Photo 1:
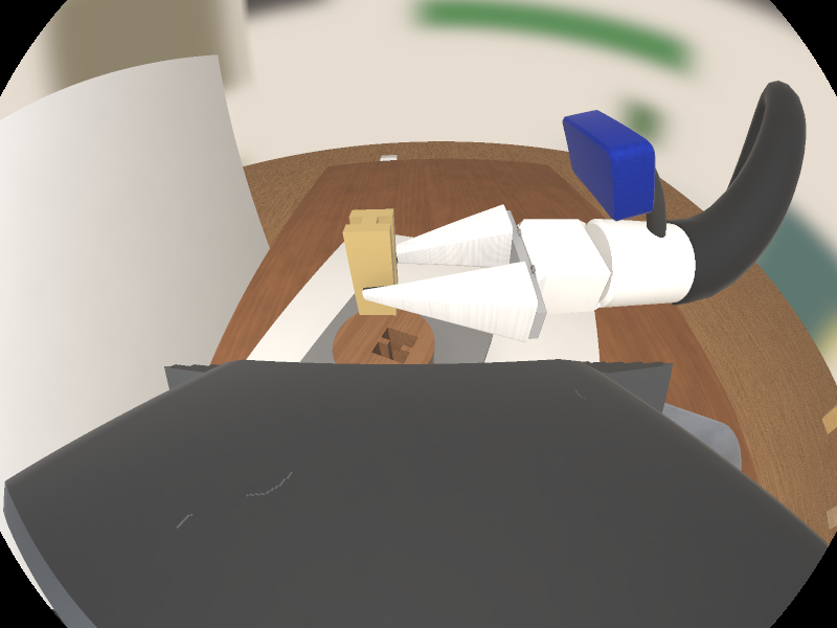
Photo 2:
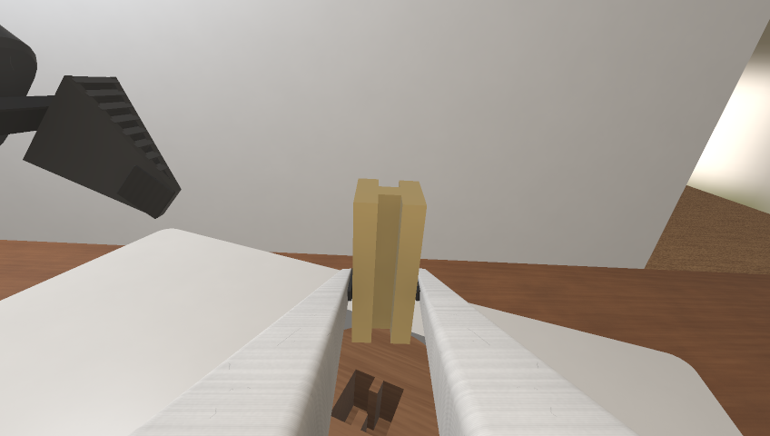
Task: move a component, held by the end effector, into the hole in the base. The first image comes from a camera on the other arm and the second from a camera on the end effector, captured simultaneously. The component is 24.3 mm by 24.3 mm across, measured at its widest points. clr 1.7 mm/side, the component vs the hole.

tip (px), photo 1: (379, 301)
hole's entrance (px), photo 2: (368, 401)
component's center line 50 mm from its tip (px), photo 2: (387, 223)
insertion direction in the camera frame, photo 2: [-0.08, 0.91, 0.41]
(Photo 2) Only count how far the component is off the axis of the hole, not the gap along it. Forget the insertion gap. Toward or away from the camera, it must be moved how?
Toward the camera
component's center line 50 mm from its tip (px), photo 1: (371, 240)
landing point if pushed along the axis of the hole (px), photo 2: (374, 388)
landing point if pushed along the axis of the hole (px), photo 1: (386, 341)
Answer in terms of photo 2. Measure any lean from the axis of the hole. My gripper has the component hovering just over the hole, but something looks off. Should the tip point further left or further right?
Further left.
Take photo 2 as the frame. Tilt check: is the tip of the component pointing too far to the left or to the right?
right
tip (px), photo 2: (380, 321)
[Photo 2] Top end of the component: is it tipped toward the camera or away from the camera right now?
toward
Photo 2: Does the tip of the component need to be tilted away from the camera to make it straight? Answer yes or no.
no
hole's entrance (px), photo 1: (395, 344)
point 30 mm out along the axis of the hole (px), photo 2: (372, 356)
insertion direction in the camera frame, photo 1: [0.03, 0.69, 0.73]
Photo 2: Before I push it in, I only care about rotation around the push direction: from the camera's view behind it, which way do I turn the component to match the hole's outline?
Clockwise
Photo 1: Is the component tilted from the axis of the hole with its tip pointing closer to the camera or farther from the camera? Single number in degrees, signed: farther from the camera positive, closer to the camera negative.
2
